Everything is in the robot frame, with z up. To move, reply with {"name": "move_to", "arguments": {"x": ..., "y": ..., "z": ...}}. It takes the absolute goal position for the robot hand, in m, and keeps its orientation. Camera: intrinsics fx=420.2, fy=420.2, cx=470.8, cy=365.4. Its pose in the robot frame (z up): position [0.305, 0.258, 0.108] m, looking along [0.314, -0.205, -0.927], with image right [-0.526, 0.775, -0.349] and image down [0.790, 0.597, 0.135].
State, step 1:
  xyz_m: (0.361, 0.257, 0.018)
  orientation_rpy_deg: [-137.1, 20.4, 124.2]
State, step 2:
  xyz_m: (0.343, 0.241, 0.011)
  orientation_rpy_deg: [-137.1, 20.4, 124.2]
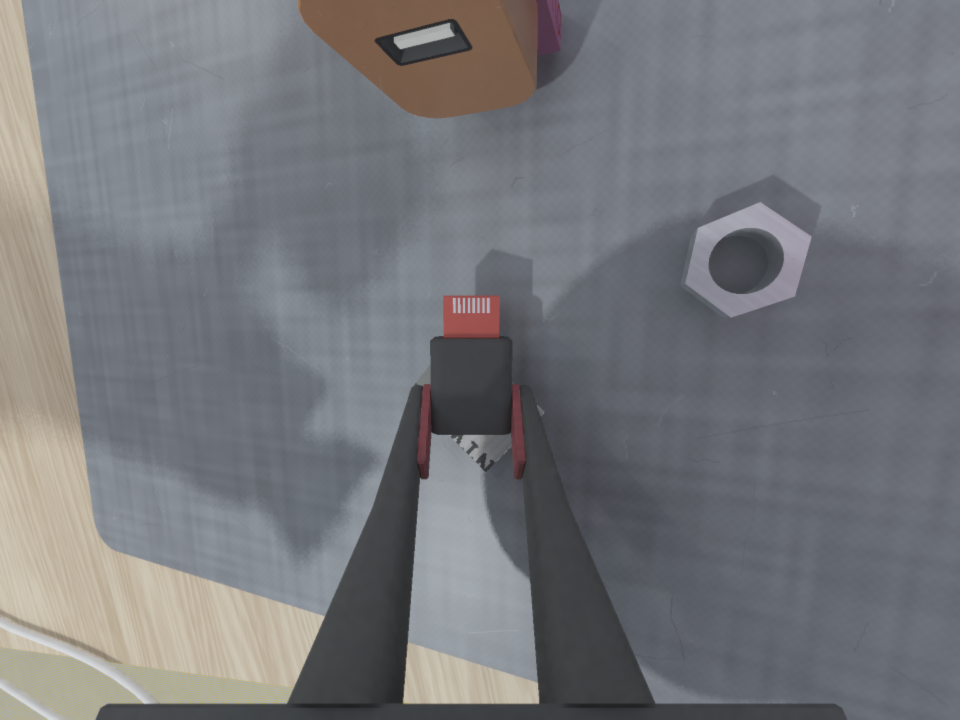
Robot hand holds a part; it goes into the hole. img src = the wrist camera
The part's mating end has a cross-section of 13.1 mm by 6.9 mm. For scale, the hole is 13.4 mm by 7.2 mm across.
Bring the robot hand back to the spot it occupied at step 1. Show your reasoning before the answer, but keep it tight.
Now at (0.343, 0.241, 0.011)
Move by (0.018, 0.016, 0.007)
x: 0.343 + 0.018 = 0.361
y: 0.241 + 0.016 = 0.257
z: 0.011 + 0.007 = 0.018
Answer: {"name": "move_to", "arguments": {"x": 0.361, "y": 0.257, "z": 0.018}}
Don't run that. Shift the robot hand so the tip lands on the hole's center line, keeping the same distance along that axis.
{"name": "move_to", "arguments": {"x": 0.343, "y": 0.241, "z": 0.035}}
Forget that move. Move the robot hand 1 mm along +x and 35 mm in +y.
{"name": "move_to", "arguments": {"x": 0.344, "y": 0.276, "z": 0.011}}
